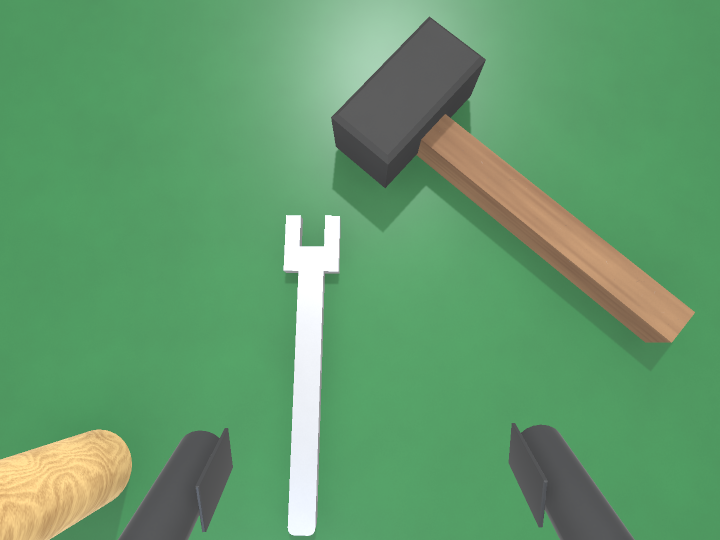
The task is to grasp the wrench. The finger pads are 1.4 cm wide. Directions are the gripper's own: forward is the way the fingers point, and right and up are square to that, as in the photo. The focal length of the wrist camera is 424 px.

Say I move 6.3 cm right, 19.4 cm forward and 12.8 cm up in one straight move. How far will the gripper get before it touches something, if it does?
About 16.8 cm
